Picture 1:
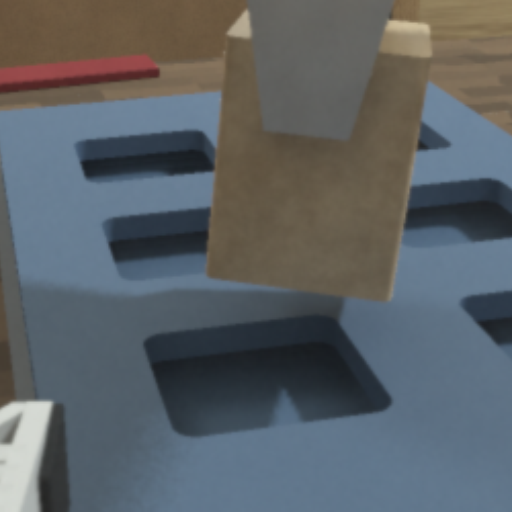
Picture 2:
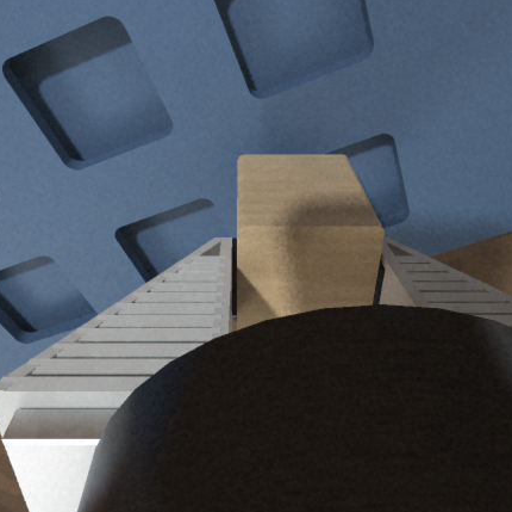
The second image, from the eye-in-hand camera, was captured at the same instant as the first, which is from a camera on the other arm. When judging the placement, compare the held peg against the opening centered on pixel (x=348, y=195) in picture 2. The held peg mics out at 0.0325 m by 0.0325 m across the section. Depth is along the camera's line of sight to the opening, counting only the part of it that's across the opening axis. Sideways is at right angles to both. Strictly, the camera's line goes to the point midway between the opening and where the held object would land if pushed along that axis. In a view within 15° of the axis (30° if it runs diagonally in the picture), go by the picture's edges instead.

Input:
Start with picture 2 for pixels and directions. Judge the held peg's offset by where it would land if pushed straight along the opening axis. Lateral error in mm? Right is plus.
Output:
-18.3 mm

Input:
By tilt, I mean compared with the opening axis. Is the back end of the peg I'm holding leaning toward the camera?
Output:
Yes.

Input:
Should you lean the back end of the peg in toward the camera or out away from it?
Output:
away

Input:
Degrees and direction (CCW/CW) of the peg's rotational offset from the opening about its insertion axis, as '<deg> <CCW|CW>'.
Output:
21.1 CW

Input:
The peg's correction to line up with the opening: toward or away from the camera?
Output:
Away

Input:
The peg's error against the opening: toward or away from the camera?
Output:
Toward

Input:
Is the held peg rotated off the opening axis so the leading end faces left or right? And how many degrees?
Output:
Right, 0.8°

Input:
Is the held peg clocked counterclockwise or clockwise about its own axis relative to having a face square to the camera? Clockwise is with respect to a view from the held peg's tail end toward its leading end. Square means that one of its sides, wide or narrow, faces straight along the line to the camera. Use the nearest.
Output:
Clockwise
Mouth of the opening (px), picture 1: [261, 370]
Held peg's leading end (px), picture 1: [304, 257]
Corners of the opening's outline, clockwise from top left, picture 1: [139, 335], [331, 312], [399, 409], [176, 440]
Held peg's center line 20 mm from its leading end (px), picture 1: [317, 152]
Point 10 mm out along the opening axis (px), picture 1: [260, 318]
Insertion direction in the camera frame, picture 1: [0.04, 0.88, 0.48]
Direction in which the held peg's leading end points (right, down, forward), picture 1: [-0.08, 0.89, 0.44]
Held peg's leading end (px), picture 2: [290, 204]
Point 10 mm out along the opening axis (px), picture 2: [355, 212]
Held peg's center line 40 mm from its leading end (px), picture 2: [305, 282]
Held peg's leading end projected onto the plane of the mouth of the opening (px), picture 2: [285, 183]
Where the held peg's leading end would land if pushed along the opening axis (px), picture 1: [303, 316]

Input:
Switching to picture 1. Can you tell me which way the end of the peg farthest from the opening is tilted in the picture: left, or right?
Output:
Right

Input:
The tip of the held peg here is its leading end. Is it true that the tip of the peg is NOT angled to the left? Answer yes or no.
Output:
no

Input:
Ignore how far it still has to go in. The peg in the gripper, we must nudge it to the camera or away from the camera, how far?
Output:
To the camera, 21.1 mm.

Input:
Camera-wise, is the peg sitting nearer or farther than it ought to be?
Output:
farther
